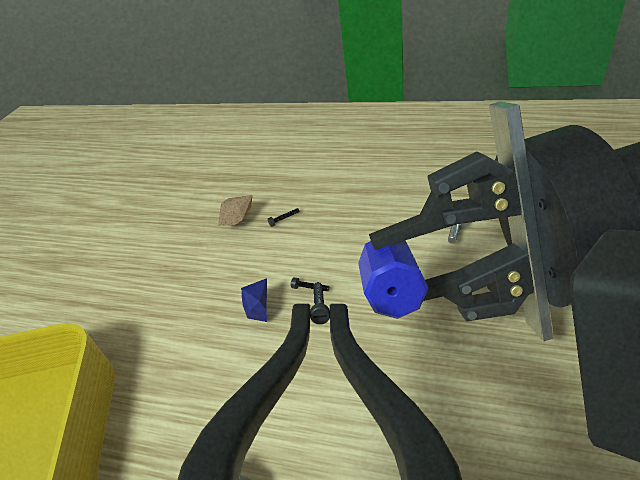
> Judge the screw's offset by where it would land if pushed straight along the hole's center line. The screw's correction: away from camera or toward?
Away from the camera.

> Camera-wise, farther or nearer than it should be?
Nearer

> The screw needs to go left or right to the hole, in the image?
Right

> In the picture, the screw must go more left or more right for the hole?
More right

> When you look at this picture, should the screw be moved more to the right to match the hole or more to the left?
right

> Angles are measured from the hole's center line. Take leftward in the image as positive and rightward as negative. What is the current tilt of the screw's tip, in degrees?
2°

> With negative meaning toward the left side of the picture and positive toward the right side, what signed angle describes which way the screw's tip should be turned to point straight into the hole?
+2°

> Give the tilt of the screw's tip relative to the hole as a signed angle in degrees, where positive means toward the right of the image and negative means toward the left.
-2°
